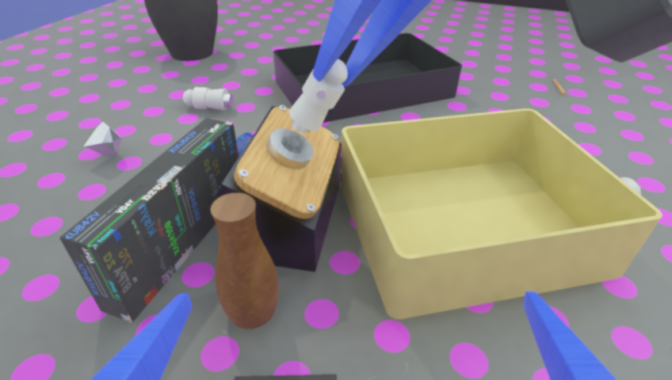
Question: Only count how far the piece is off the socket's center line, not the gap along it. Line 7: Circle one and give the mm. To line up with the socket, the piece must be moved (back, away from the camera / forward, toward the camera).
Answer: Forward, toward the camera, 11.5 mm
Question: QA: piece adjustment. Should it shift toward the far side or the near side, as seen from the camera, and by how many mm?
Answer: Near side, 11.5 mm
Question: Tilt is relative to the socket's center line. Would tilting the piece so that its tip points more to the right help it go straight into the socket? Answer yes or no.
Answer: yes
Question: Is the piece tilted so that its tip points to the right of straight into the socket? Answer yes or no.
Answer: no
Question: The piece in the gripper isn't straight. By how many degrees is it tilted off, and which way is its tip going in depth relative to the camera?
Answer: 7°, tip toward the camera
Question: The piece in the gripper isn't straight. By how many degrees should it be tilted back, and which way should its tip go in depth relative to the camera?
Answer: 7°, tip away from the camera
